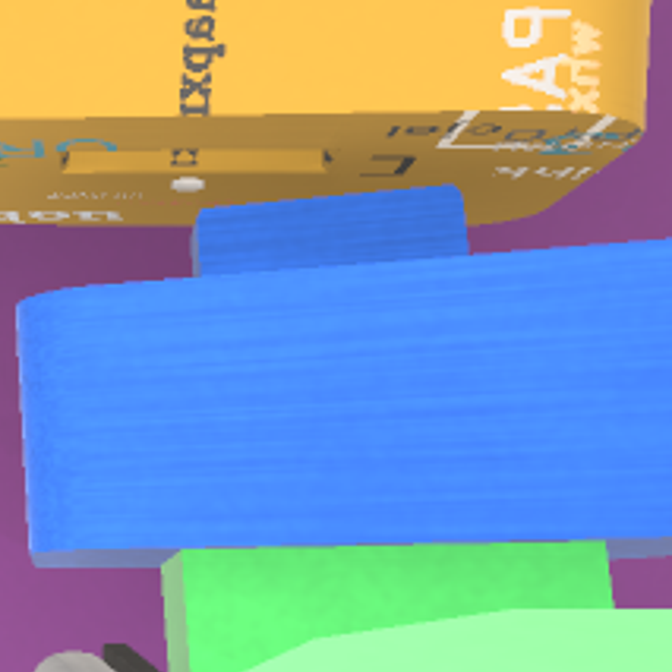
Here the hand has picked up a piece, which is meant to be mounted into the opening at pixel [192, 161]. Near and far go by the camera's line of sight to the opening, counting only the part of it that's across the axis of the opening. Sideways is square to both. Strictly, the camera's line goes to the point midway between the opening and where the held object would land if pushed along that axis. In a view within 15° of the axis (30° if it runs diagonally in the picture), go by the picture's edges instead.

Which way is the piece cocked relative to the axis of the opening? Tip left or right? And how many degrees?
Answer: 7.4° left

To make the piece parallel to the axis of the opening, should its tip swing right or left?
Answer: Right

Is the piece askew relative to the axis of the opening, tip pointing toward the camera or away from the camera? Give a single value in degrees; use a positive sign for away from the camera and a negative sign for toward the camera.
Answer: 3.9

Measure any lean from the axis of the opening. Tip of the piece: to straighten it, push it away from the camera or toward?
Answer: Toward

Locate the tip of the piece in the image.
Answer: (318, 207)

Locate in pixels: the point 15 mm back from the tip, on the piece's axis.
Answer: (340, 437)

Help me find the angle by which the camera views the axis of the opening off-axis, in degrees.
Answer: 76.4

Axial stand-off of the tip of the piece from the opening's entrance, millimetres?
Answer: 2 mm

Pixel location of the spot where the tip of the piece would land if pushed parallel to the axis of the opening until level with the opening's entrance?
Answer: (320, 171)

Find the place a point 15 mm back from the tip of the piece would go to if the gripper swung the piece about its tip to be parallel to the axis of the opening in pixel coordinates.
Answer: (304, 439)

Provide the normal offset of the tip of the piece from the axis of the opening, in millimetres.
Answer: 8
